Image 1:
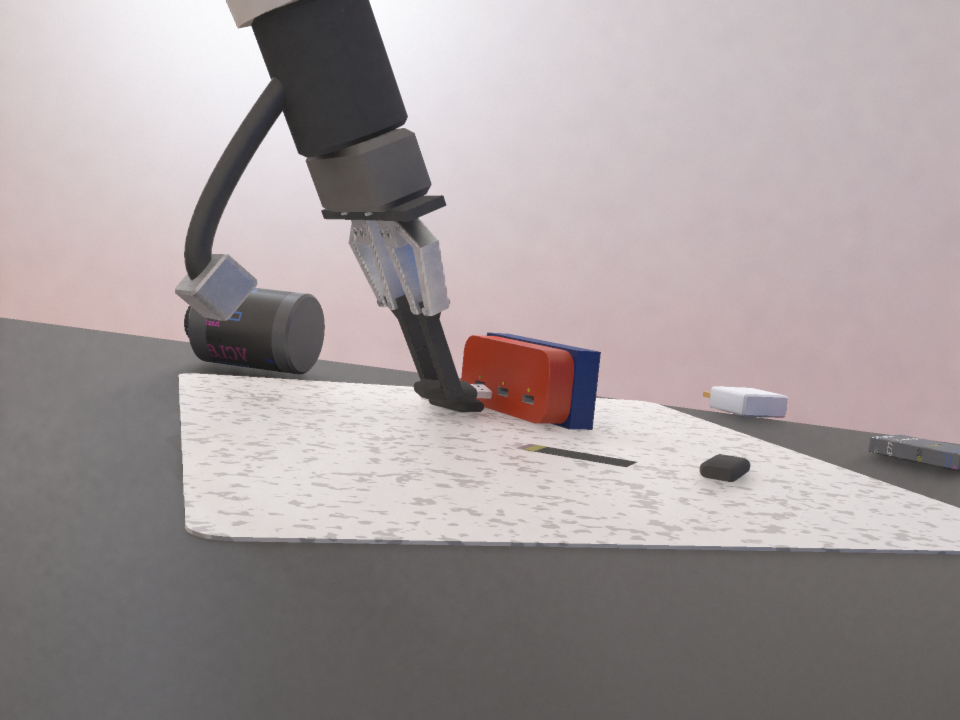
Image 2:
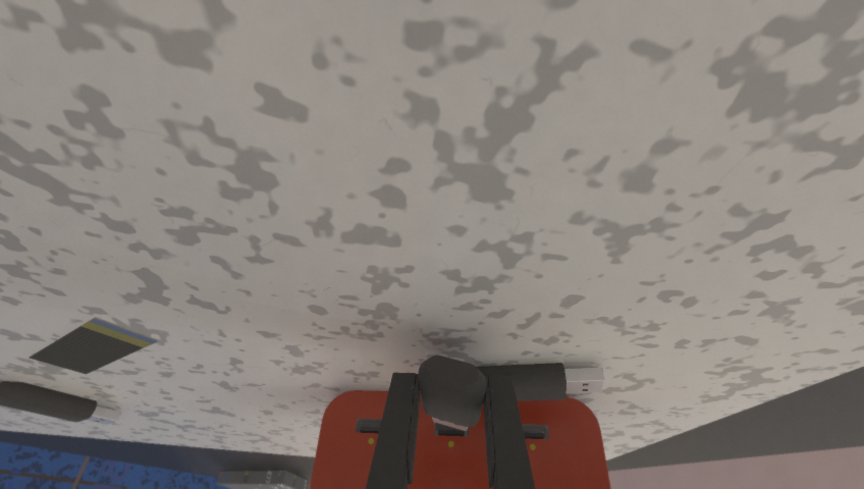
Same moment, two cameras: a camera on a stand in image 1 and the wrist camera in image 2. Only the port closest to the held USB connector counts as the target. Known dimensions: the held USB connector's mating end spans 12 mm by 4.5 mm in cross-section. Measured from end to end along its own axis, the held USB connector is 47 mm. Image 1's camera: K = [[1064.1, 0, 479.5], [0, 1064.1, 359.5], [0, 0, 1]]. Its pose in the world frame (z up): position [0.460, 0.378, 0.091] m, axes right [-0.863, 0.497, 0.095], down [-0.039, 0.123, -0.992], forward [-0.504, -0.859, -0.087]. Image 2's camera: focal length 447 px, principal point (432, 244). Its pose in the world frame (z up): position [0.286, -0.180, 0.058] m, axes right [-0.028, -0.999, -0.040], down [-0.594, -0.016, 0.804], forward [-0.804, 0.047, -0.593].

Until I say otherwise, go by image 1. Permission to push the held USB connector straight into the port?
Not yet. Turn the held USB connector 14° anticlockwise, as seen from its tail end. Then slide it straight in.

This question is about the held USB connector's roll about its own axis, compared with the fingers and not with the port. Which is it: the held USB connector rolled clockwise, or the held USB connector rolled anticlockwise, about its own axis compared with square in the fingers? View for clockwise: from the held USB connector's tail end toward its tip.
Clockwise
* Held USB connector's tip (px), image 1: (487, 391)
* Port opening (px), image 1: (503, 391)
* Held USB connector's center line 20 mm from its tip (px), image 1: (459, 390)
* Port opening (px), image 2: (451, 428)
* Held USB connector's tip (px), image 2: (451, 420)
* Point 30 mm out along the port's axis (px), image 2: (452, 403)
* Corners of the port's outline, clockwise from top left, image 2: (434, 421), (468, 422), (468, 436), (434, 435)
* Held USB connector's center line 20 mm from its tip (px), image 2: (451, 402)
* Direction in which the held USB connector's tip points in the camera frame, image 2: [0.03, 0.59, 0.80]
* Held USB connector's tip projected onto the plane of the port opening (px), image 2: (450, 428)
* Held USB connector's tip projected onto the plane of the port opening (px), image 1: (503, 391)
